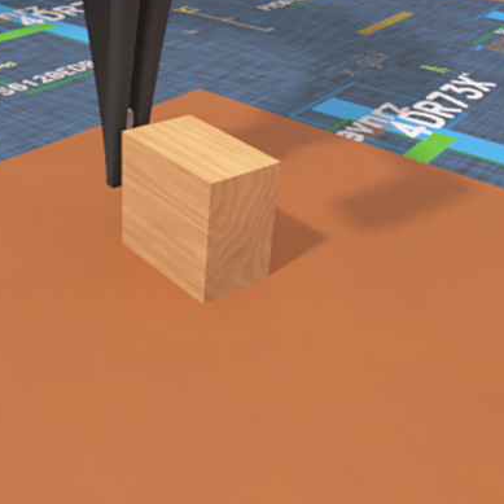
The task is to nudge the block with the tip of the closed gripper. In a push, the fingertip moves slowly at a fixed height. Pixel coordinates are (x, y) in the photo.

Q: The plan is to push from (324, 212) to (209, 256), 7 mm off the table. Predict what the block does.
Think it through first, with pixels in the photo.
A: In the photo, it goes mostly left.
The center of mass is at (196, 205). Projected to the push's height, it's at (194, 243).
The push's line passes below the center of mass.
Pushing left, below the center of mass, turns it clockwise.
Answer: It slides, and turns clockwise by about 35° (seen from above).
